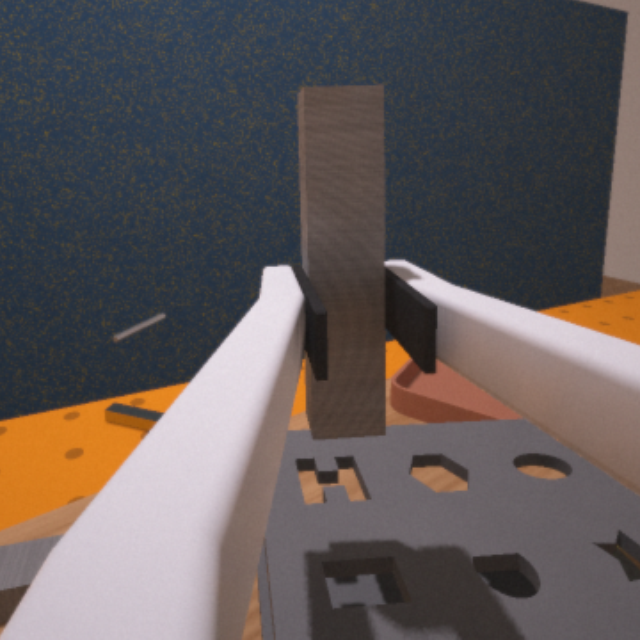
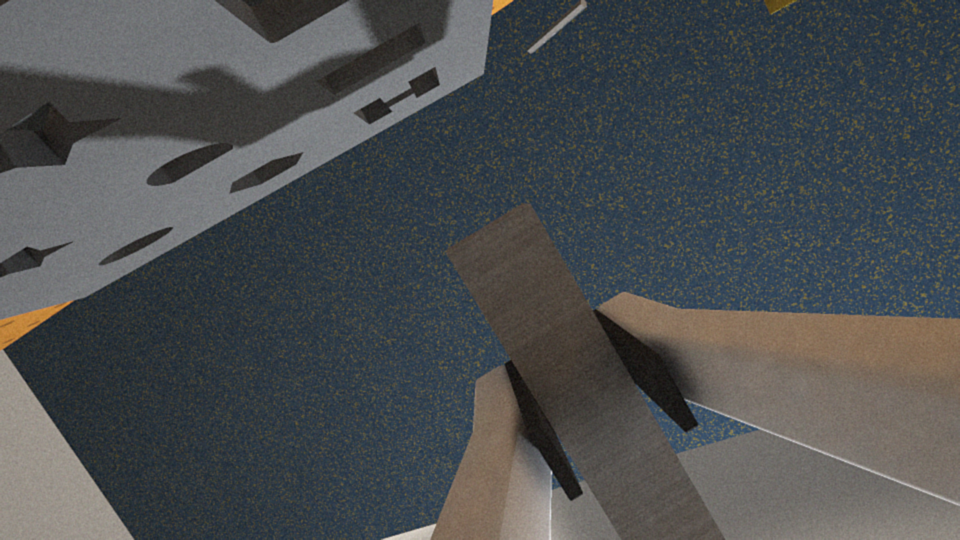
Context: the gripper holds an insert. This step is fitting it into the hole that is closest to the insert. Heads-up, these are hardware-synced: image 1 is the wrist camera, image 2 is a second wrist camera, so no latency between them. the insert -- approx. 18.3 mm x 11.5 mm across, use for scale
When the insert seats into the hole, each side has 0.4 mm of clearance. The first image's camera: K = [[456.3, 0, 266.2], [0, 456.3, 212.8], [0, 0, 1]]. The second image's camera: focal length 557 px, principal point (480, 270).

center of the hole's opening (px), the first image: (364, 580)
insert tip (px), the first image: (344, 424)
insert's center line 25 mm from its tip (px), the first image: (342, 331)
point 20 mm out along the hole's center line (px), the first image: (367, 506)
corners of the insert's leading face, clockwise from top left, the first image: (306, 414), (372, 410), (385, 435), (312, 440)
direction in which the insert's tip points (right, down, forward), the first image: [0.04, 0.99, 0.12]
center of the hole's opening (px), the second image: (373, 61)
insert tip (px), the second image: (486, 227)
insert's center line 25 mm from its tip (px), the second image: (549, 333)
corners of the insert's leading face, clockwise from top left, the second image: (446, 249), (522, 203), (530, 203), (446, 254)
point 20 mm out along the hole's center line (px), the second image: (431, 165)
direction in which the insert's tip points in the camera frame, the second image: [-0.51, -0.85, -0.13]
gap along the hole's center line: 3.49 cm
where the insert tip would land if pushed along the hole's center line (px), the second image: (398, 65)
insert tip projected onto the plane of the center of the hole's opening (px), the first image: (341, 545)
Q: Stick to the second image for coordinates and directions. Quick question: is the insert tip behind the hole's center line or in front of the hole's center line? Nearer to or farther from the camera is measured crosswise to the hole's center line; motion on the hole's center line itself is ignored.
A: behind
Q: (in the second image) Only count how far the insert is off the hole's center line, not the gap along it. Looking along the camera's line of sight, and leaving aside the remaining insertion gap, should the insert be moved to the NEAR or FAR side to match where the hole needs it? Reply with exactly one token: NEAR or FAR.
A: NEAR
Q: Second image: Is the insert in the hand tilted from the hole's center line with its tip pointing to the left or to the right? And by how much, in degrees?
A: 2 degrees left
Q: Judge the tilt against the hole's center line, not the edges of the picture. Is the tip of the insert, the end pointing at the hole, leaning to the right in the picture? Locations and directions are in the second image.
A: No
